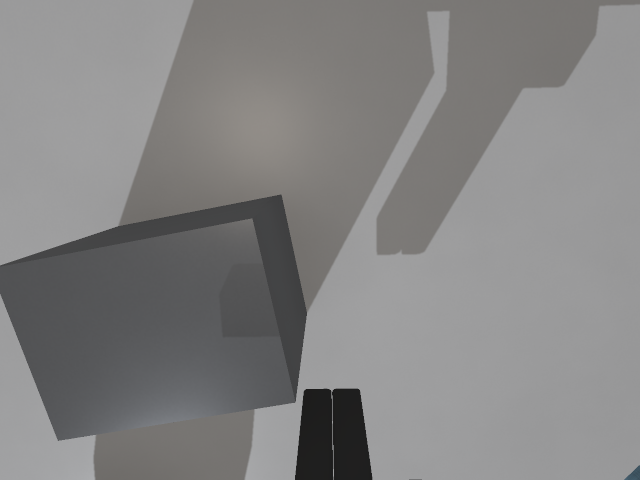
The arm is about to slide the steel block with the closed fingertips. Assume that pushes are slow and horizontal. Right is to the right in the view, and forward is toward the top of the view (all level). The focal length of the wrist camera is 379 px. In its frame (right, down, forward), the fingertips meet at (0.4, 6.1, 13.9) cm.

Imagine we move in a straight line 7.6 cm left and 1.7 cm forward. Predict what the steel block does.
It slides, and turns clockwise by about 20° (seen from above).

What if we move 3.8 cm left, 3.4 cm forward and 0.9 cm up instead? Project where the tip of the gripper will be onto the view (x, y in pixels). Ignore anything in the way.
(217, 330)

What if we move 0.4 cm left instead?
(320, 406)

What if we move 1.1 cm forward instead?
(332, 379)

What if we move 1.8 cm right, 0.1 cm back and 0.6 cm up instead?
(383, 420)
